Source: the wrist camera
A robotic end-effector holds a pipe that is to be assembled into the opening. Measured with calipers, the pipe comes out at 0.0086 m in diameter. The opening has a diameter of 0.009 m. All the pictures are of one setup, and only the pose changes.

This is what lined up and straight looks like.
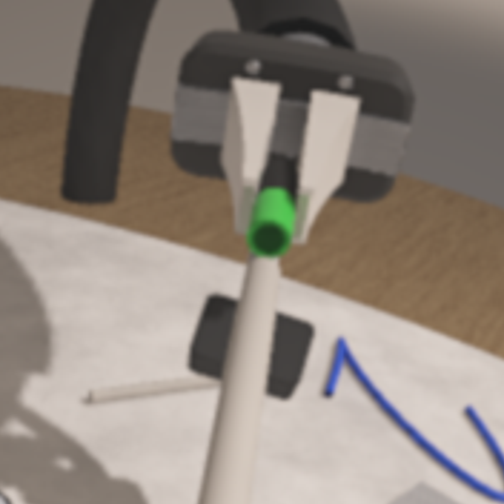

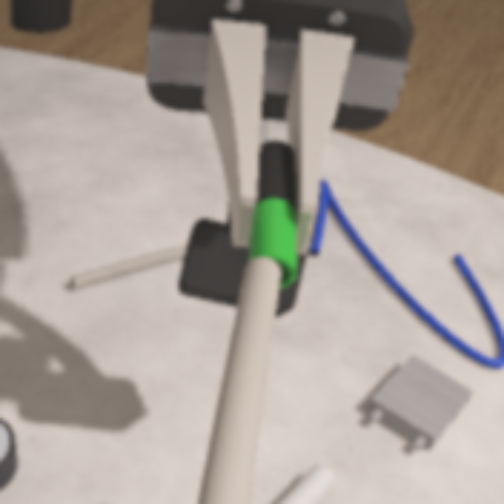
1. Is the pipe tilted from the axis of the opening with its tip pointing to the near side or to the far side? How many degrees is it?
17.6° to the far side
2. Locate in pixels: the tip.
(262, 273)
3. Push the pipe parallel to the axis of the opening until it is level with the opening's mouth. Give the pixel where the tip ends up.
(263, 253)
